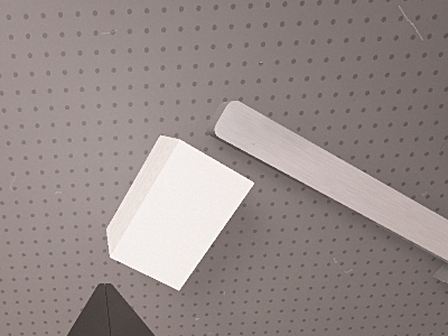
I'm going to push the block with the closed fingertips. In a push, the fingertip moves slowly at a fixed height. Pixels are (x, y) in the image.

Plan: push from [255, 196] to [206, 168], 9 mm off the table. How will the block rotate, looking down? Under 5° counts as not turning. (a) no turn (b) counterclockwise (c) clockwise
b
